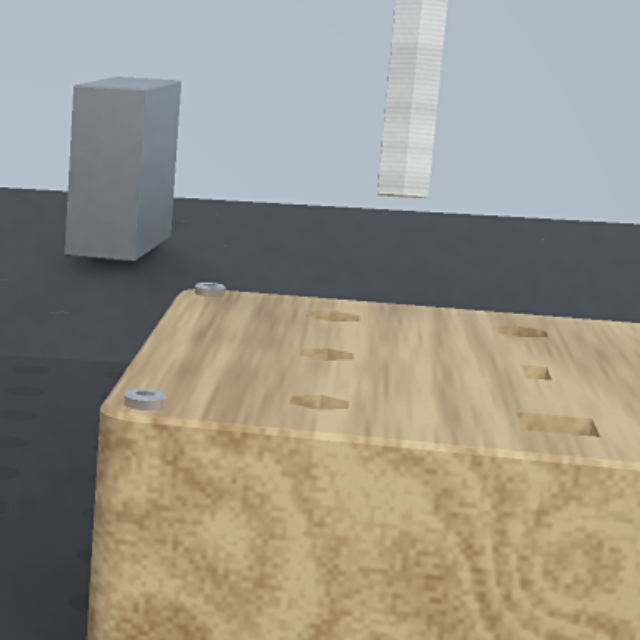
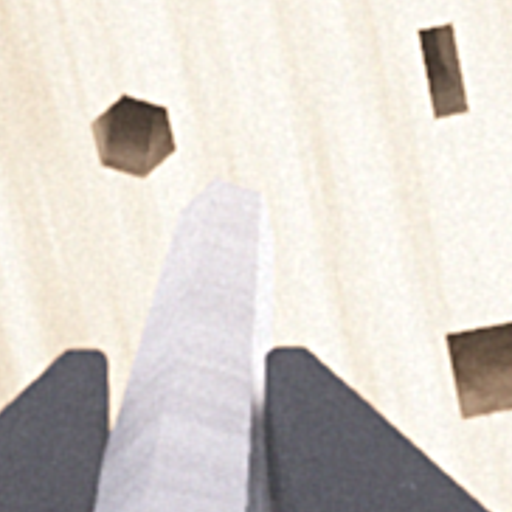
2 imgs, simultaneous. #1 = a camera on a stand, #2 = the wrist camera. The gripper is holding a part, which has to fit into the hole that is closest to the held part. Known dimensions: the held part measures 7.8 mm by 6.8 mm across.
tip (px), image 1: (402, 196)
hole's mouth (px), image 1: (327, 354)
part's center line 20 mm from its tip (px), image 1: (416, 49)
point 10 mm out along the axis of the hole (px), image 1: (333, 286)
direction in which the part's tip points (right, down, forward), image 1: [-0.07, 0.99, 0.13]
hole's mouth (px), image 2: (133, 136)
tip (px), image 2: (226, 224)
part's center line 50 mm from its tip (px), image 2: (198, 405)
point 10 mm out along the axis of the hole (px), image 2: (128, 167)
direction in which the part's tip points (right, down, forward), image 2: [0.06, -0.14, 0.99]
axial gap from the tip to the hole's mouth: 23.6 mm
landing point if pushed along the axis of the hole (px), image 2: (225, 144)
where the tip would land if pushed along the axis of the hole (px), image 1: (384, 363)

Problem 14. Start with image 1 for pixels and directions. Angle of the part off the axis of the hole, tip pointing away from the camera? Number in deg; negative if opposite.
-7

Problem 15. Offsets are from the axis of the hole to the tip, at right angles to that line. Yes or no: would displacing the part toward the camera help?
No

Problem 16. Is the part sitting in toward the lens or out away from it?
in
